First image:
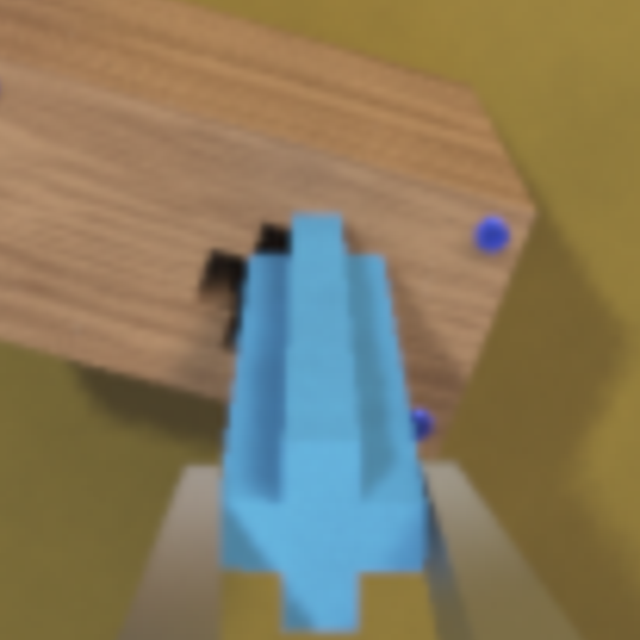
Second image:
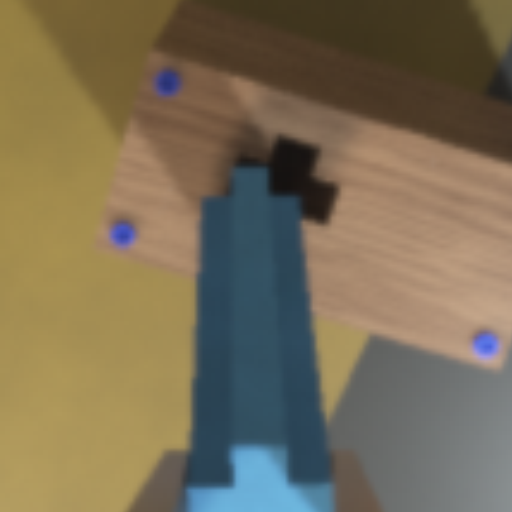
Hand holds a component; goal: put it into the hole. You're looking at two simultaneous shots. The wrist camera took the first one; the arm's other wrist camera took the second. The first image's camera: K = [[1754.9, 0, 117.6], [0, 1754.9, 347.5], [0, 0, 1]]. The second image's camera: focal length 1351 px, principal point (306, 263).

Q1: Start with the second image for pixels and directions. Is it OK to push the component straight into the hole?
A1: Not yet. Swing the component's back end 4 degrees to the left and 7 degrees toward the viewer, pivoting on its tip. Turn it 18 degrees clockwise, as seen from its back end. Shift the component 7 mm to the right and 5 mm toward the viewer. Then push it straight in.
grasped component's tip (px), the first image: (316, 279)
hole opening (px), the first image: (270, 294)
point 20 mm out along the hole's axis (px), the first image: (275, 343)
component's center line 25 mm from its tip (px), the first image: (317, 322)
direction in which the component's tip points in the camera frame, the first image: [0.10, -0.29, 0.95]
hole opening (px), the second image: (283, 190)
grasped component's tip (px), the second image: (250, 212)
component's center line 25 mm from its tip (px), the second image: (251, 264)
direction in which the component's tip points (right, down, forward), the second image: [-0.05, -0.44, 0.90]
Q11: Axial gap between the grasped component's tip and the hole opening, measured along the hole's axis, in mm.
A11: Hard to tell from this far: roughly 0 to 17 mm. A closer look would settle it.
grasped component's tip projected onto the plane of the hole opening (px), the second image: (250, 208)
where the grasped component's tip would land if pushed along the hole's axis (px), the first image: (314, 271)
